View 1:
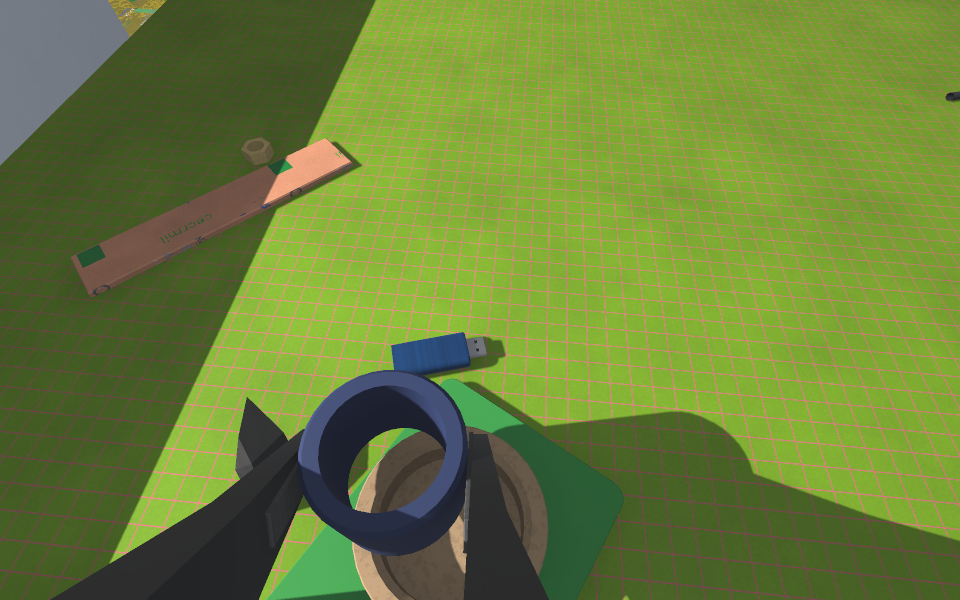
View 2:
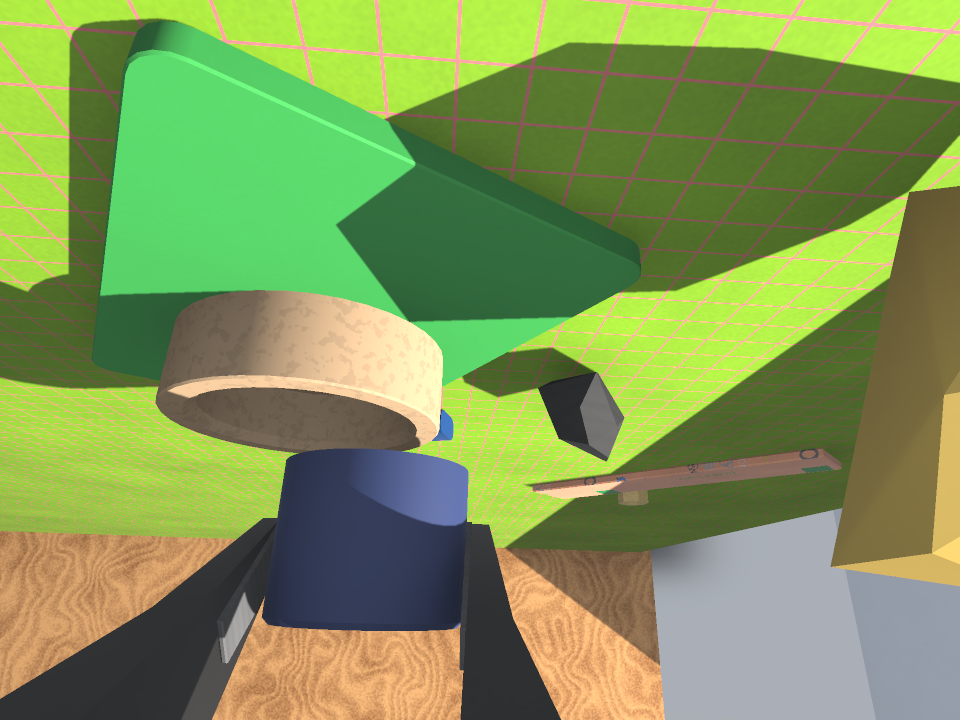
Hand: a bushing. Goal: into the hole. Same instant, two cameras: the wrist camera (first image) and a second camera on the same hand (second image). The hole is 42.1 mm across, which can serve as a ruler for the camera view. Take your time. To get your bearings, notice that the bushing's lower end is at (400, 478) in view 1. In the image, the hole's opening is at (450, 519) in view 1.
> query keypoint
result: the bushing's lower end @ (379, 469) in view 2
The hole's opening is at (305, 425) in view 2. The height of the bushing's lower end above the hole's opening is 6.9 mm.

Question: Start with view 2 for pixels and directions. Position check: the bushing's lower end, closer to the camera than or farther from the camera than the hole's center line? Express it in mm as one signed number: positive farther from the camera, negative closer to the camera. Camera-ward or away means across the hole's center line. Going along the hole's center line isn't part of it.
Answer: +5.5
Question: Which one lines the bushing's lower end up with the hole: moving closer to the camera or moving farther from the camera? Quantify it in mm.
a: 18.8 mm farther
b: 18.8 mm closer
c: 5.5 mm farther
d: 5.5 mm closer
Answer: d
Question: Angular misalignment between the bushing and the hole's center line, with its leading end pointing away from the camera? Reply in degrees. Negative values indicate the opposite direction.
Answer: -0.3
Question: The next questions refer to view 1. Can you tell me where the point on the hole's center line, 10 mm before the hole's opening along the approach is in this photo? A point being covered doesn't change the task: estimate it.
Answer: (449, 513)
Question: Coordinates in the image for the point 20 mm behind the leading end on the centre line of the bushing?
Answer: (389, 457)
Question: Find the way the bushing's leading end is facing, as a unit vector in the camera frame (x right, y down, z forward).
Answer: [-0.01, 0.57, 0.82]
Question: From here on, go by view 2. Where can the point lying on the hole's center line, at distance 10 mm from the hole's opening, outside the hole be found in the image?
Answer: (298, 473)
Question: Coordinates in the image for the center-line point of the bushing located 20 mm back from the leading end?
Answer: (369, 567)
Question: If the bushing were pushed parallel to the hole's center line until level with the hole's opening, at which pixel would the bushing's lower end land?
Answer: (382, 438)
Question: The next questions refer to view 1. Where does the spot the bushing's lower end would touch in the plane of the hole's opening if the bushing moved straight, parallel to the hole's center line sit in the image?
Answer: (403, 484)
